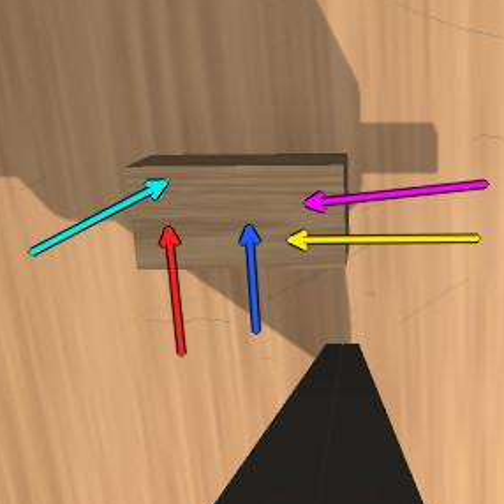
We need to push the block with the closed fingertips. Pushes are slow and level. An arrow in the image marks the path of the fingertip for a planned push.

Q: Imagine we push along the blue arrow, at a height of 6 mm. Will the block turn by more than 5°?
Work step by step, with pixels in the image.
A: The push goes from [256, 330] to [249, 228].
In the image, it goes mostly up.
The center of mass is at [245, 209].
The push's line passes through the center of mass.
Pushing up, through the center of mass, slides it with almost no turn.
Answer: No
